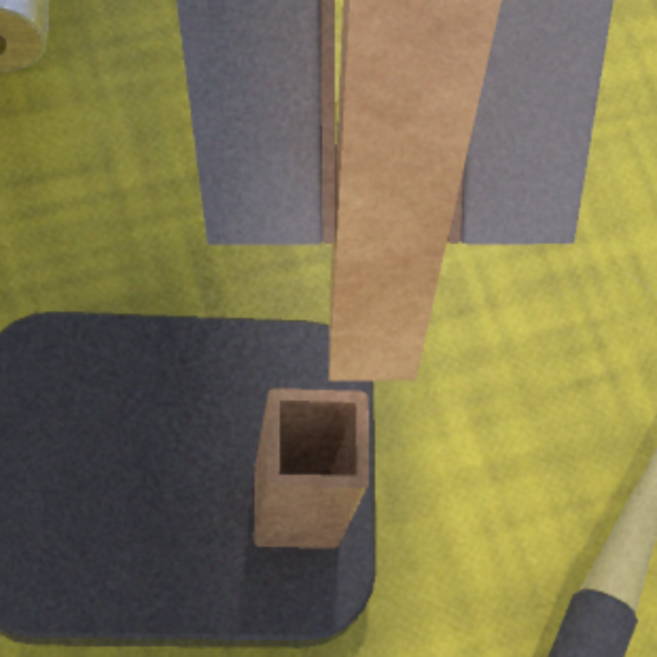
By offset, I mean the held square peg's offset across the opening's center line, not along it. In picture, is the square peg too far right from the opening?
Yes

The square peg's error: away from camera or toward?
Away from the camera.

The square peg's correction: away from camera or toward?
Toward the camera.

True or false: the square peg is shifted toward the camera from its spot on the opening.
False

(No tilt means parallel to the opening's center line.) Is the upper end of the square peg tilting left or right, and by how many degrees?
Left, 5 degrees

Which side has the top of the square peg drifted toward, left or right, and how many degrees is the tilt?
Left, 5°

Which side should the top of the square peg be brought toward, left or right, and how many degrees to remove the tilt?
Right, 5°
